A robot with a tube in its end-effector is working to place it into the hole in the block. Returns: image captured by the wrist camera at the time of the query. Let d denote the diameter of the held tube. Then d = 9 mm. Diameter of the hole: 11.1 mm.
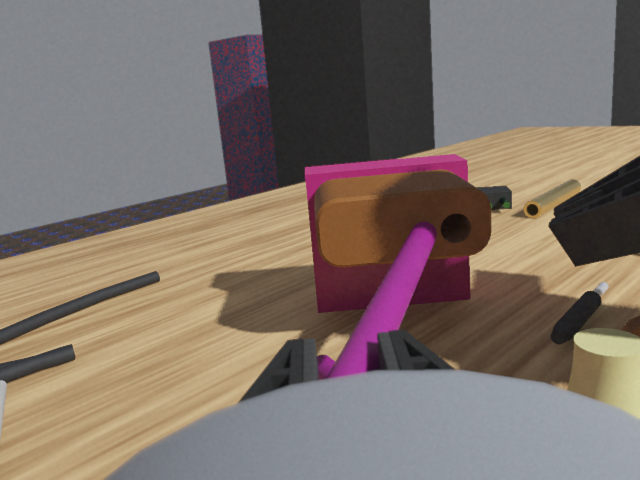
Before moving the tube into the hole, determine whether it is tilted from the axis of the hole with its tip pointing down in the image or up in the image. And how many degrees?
Up, 2°
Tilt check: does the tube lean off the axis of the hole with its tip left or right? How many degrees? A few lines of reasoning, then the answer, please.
Tip at (424,233)
50 mm back along its center line: (399,283)
If it were straight, that would be at (459,280)
The difference has a component of 57.7 px left
At about 3.64 px/mm, that's 57.7 / 3.64 = 15.9 mm
Its tail end leans asin(15.9 / 50) = 19° that way, so its tip points right
So: Right, 19°
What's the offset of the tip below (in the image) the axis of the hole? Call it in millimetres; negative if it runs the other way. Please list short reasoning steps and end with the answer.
Tip at (424,233), hole at (455,228)
Gap along the axis ≈ 2.6 mm
Pushed straight in, it lands at (422,232)
Its miss has a component of 3.4 px down in the image
Scale that way ≈ 2.71 px/mm
Offset = 3.4 / 2.71 = 1.3 mm
So: 1.3
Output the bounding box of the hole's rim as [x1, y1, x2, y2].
[440, 213, 471, 243]
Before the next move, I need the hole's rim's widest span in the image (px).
31 px
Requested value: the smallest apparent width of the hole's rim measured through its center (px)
29 px
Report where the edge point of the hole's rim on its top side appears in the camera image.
(456,213)
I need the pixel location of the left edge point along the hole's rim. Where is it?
(440,228)
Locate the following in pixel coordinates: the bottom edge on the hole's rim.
(454,243)
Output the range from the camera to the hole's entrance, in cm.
21.4 cm
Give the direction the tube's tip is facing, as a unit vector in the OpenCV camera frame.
[0.30, -0.28, 0.91]
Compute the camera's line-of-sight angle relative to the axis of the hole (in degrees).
20°
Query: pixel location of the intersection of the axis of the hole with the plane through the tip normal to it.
(457,230)
